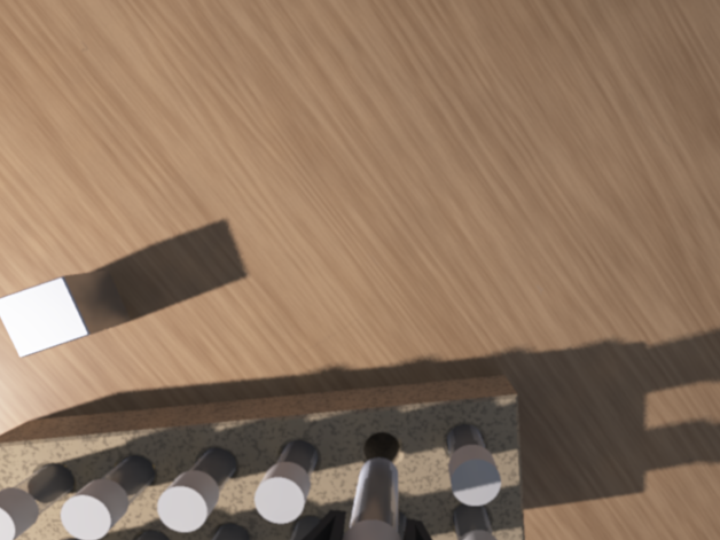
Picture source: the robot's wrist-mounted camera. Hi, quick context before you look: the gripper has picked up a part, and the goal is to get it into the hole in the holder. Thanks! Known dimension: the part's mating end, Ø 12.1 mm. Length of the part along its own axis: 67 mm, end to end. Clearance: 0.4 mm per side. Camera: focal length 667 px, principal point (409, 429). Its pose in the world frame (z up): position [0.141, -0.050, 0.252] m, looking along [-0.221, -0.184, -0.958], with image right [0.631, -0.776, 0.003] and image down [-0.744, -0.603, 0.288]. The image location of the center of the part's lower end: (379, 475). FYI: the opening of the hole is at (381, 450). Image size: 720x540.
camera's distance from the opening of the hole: 23.2 cm
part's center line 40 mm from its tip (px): (374, 525)

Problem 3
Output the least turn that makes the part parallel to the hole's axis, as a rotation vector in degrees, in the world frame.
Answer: [1, -2, 0]
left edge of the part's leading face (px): (361, 473)
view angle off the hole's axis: 19°

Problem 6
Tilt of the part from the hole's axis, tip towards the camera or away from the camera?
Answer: away

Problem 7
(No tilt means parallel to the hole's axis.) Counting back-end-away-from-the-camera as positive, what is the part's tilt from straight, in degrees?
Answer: -2 degrees
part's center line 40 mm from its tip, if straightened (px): (373, 530)
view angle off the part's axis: 19°
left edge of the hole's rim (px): (363, 448)
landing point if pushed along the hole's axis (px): (382, 450)

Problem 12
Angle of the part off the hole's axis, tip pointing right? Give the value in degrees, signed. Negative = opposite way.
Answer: 0

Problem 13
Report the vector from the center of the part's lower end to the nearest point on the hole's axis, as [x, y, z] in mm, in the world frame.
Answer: [0.0, 0.0, 0.0]
